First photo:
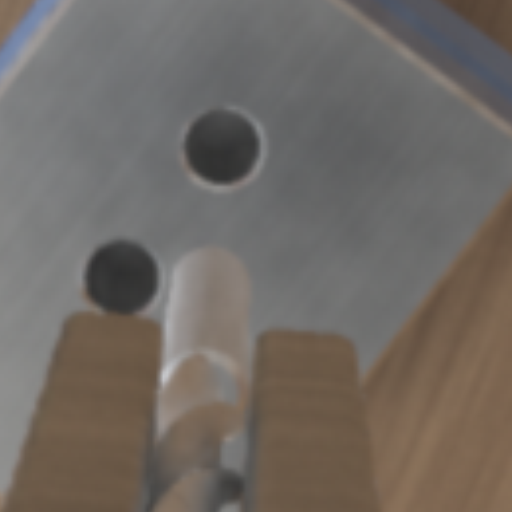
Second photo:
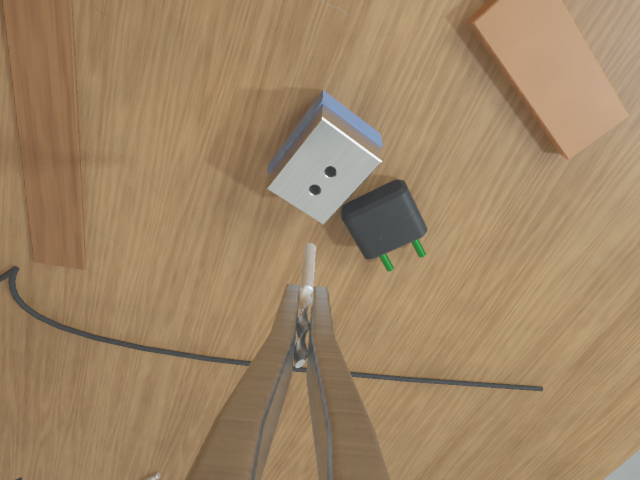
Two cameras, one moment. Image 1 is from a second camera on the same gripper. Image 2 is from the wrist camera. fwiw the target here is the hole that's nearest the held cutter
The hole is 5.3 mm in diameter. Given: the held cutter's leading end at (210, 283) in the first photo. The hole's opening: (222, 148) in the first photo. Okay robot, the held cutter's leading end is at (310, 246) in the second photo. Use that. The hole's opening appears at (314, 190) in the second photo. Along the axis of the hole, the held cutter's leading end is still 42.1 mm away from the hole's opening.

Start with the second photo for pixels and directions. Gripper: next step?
It's lined up and straight, so slide it straight in.

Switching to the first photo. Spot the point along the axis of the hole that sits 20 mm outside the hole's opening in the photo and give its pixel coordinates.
(217, 204)

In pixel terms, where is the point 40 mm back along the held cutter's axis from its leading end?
(195, 487)

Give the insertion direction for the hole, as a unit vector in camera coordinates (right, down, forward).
[-0.02, -0.13, 0.99]

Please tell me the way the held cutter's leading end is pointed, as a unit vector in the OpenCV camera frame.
[-0.02, -0.13, 0.99]

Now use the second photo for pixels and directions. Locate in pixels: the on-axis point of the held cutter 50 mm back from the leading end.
(301, 351)

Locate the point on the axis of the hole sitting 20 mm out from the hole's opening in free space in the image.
(312, 214)

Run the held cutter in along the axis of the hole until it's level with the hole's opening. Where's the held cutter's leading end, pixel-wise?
(314, 190)

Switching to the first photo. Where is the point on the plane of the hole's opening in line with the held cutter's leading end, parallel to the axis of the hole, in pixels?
(222, 148)
